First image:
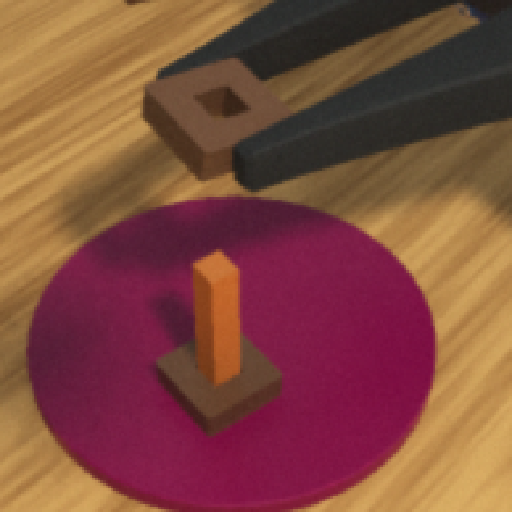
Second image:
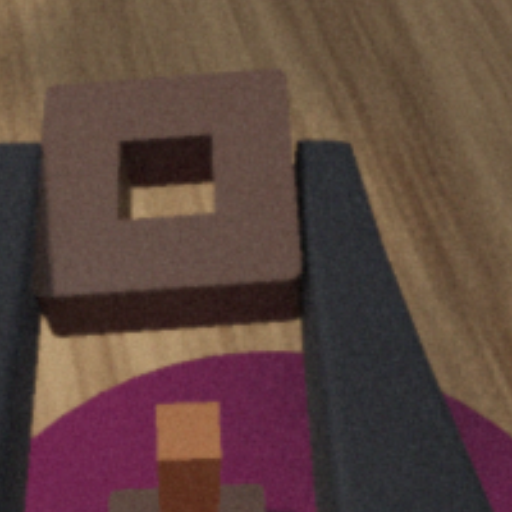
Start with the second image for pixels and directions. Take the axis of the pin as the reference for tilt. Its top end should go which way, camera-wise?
Away from the camera.
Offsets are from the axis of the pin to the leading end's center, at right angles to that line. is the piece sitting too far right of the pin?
no
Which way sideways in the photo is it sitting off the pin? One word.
left
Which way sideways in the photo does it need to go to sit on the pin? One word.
right
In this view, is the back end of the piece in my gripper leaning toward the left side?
Yes
